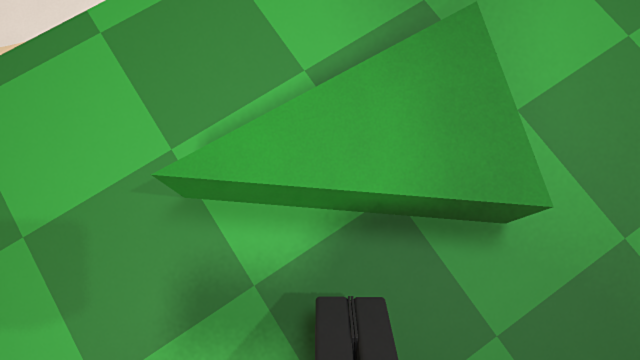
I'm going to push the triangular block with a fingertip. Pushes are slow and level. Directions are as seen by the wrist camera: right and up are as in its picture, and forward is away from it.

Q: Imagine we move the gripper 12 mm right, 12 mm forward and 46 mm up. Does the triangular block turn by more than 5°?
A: No.
